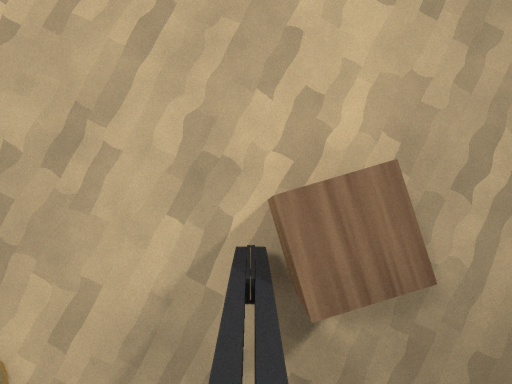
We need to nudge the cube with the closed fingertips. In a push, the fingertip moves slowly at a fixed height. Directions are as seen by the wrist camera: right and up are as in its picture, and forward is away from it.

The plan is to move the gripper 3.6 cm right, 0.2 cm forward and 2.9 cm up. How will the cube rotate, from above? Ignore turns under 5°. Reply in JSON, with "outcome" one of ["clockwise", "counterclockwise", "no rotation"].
{"outcome": "clockwise"}
